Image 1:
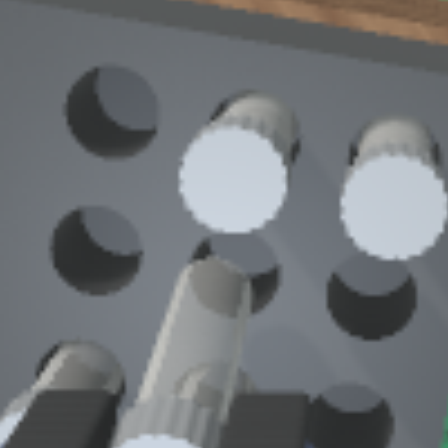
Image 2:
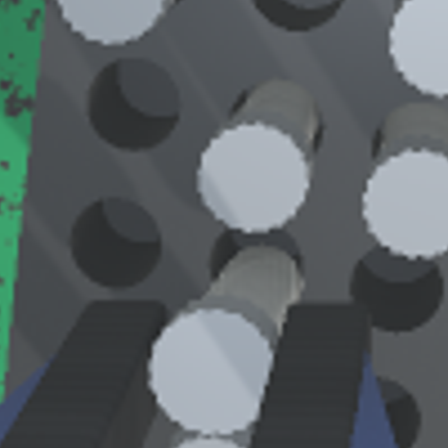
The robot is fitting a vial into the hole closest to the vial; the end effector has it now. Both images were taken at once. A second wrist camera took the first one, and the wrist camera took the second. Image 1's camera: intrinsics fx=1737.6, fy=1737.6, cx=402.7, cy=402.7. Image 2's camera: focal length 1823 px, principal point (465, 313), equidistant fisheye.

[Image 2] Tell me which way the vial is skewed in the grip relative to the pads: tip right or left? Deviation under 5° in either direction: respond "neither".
neither
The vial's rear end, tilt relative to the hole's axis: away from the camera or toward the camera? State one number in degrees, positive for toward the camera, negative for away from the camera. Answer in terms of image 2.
6
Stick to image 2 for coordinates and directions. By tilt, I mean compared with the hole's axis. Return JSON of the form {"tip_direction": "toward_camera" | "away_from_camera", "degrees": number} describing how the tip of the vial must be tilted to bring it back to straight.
{"tip_direction": "toward_camera", "degrees": 6}
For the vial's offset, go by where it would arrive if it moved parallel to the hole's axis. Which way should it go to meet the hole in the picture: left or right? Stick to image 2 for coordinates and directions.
Left
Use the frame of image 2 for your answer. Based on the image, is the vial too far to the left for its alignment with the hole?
No
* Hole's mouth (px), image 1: (234, 273)
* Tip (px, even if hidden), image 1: (215, 291)
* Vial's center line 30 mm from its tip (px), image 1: (184, 400)
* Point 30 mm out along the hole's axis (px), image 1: (208, 343)
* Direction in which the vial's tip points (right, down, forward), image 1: [0.00, -0.41, 0.91]
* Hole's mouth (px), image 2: (255, 265)
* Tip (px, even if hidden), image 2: (262, 283)
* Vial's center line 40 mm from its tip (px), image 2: (223, 352)
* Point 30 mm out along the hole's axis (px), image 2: (228, 344)
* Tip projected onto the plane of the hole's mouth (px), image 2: (268, 264)
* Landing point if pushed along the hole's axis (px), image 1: (221, 274)
